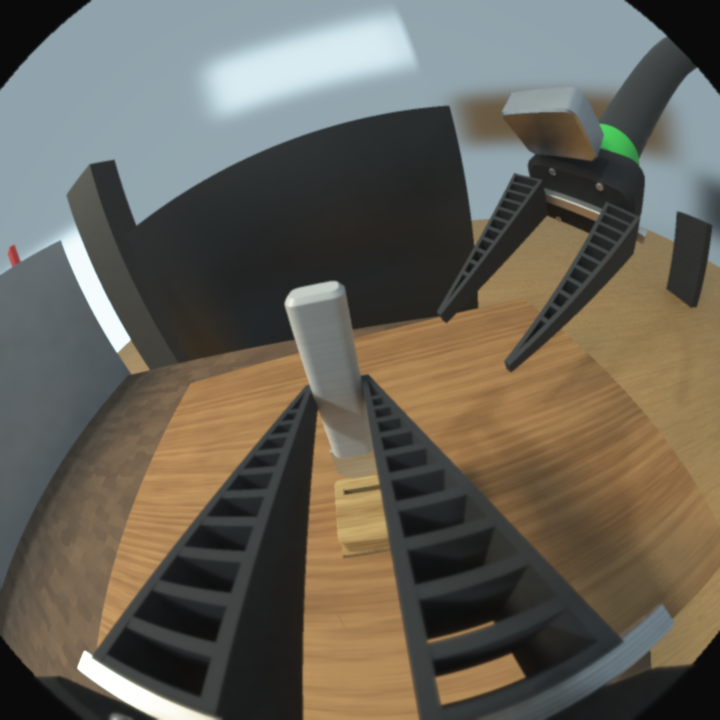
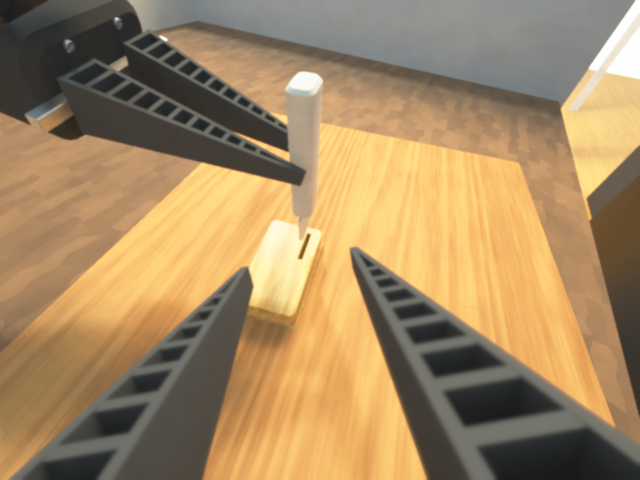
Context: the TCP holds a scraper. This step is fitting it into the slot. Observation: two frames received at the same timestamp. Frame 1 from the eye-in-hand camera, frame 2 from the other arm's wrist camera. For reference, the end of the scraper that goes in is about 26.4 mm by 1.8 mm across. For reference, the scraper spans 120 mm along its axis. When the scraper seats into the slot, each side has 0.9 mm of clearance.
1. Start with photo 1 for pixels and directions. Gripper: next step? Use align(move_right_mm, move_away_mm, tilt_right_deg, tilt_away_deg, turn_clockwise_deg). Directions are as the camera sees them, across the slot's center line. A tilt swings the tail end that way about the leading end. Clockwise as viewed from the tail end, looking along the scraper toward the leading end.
align(0.0, 0.0, 0, 0, 0)
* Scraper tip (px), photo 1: (361, 476)
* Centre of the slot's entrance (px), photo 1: (365, 488)
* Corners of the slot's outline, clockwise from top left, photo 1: (344, 489), (385, 483), (386, 487), (344, 494)
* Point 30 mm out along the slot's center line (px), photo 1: (358, 465)
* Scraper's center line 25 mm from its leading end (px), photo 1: (355, 453)
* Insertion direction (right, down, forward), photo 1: [0.15, 0.81, 0.57]
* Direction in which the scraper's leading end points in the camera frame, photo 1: [0.15, 0.81, 0.57]
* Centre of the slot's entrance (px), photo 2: (304, 245)
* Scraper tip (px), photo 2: (304, 233)
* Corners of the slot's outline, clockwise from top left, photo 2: (307, 233), (311, 234), (301, 259), (297, 258)
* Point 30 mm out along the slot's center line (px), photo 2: (304, 223)
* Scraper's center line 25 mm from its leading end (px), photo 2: (304, 213)
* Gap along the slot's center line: 17.1 mm
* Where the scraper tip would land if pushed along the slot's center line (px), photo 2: (304, 245)
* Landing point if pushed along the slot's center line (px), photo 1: (365, 488)
